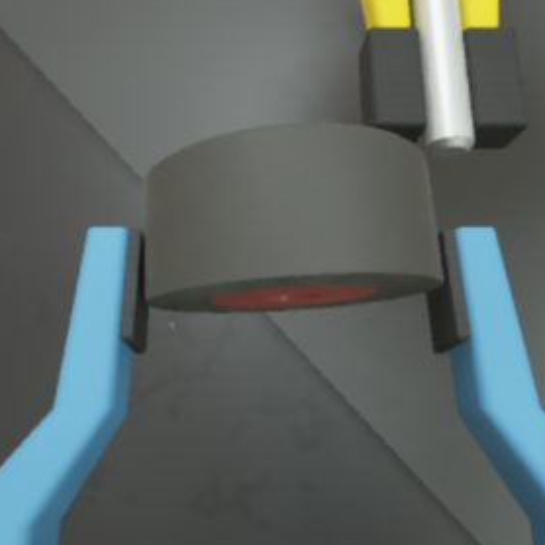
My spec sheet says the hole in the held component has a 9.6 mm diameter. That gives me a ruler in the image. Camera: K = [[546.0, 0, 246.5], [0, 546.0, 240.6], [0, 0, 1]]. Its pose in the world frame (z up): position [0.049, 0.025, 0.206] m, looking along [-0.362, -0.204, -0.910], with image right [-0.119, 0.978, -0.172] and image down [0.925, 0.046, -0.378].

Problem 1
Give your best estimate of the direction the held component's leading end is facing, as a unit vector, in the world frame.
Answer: [-0.97, -0.15, 0.18]
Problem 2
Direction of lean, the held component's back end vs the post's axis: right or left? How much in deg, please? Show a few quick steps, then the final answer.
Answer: Leading end at (282, 180)
20 mm back along its center line: (291, 293)
If it were straight, that would be at (284, 293)
The difference has a component of 5.8 px right
At about 5.95 px/mm, that's 5.8 / 5.95 = 1.0 mm
Its back end leans asin(1.0 / 20) = 3° that way, so its leading end points left
Final answer: Right, 3°
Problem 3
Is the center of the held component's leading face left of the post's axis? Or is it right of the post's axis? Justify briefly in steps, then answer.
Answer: Leading end at (282, 180), post at (450, 152)
Gap along the axis ≈ 6.1 mm
Pushed straight on, it lands at (282, 147)
Its miss has a component of 167.8 px left
Scale that way ≈ 5.71 px/mm
Offset = 167.8 / 5.71 = 29.4 mm
Final answer: Left
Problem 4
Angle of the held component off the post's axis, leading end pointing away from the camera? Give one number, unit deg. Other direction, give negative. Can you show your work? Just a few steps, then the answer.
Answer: If it were straight, the held component would be seen about 69° from end-on
It's seen about 71° from end-on
Its back end leans 71 - 69 = 2° away from the camera, so its leading end points toward the camera
Final answer: -2
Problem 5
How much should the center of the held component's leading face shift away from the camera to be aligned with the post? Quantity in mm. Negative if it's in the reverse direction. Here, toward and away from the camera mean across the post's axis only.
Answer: 9.1
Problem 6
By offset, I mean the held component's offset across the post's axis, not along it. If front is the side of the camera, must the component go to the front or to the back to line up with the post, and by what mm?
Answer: To the back, 9.1 mm.
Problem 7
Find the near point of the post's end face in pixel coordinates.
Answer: (452, 146)
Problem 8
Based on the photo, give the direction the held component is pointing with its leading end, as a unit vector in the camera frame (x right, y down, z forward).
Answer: [-0.06, -0.97, 0.22]
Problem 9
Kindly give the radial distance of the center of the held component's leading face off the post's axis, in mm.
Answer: 30.8 mm
